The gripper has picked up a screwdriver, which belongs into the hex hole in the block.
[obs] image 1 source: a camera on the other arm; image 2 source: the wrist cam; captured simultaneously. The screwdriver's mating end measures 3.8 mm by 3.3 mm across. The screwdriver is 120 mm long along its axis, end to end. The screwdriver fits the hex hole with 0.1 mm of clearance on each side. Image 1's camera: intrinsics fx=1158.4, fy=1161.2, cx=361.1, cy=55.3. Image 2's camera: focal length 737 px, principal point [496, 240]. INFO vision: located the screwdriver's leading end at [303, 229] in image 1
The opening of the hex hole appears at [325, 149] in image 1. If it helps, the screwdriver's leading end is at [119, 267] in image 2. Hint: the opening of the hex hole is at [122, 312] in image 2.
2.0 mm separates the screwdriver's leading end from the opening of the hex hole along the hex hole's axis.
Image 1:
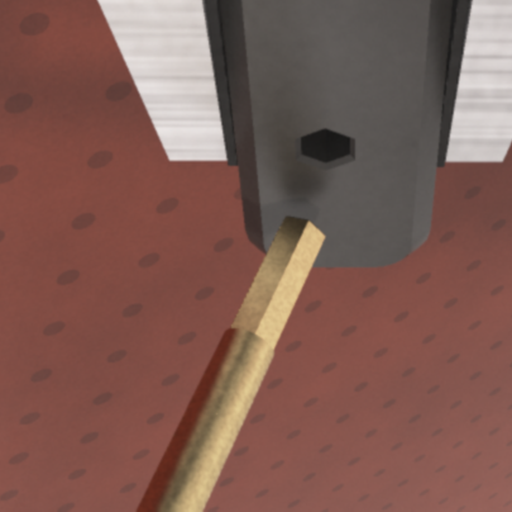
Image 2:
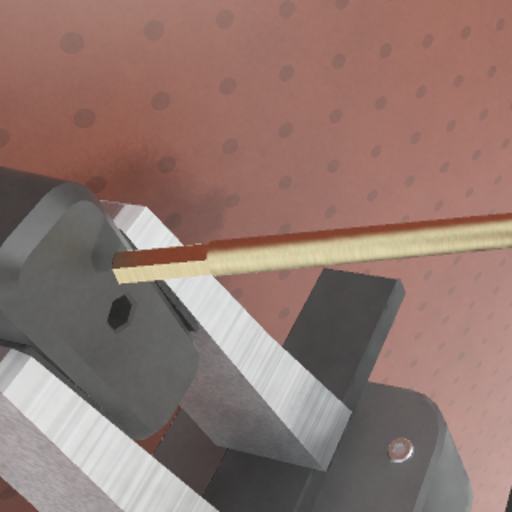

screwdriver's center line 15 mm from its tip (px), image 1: [218, 408]
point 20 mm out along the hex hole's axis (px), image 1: [321, 415]
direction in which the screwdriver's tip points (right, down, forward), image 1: [0.35, -0.70, 0.63]
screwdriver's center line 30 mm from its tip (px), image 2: [401, 240]
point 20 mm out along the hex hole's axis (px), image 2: [283, 353]
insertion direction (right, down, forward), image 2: [-0.96, -0.20, 0.19]
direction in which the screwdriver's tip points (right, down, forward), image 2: [-1.00, 0.09, -0.02]
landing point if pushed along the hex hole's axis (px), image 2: [103, 263]
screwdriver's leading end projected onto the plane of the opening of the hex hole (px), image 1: [304, 207]
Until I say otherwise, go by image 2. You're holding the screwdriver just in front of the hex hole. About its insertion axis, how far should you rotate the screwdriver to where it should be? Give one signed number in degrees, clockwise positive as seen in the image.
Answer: -18°
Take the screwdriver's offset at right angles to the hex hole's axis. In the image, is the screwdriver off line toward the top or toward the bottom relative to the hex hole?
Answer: Toward the top
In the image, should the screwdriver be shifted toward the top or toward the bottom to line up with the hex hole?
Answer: Toward the bottom
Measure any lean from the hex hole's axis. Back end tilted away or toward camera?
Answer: away
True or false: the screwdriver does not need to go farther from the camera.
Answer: False
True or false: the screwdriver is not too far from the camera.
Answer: True
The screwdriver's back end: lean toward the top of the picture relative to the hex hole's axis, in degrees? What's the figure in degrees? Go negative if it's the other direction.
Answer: 19
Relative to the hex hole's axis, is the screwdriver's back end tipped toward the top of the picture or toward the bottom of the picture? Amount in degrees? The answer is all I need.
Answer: up, 19°
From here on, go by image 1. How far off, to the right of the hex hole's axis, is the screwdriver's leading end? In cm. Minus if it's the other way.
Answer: -0.15
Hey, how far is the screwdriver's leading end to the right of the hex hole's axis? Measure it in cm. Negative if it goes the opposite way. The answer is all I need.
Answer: -0.15
